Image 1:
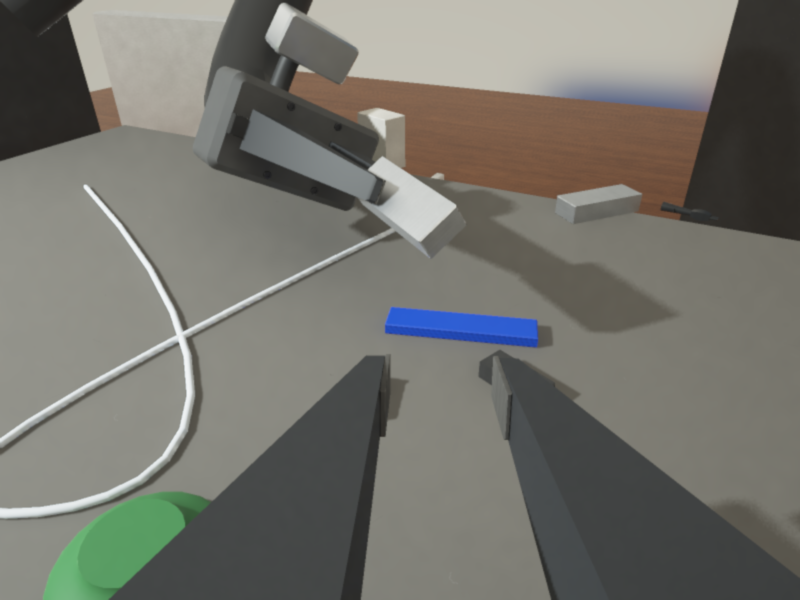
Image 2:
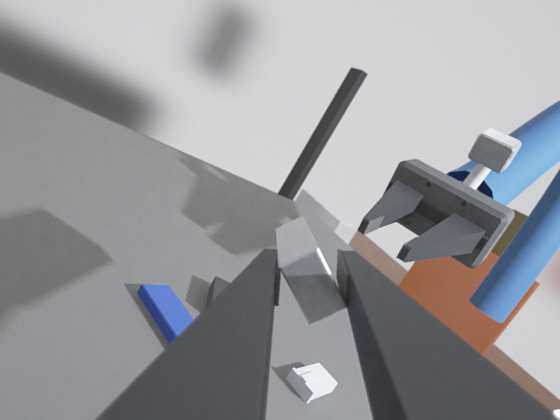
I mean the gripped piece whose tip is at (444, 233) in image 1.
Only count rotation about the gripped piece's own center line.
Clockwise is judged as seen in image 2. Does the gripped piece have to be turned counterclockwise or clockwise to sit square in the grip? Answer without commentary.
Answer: clockwise
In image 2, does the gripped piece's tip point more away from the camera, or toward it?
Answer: away
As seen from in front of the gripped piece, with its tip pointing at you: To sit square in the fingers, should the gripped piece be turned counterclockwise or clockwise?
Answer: counterclockwise
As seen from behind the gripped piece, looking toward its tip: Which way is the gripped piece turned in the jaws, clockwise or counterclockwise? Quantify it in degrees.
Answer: counterclockwise, 27.4°
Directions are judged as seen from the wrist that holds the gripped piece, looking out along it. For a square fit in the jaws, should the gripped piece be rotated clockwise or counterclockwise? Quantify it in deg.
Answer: clockwise, 27.4°
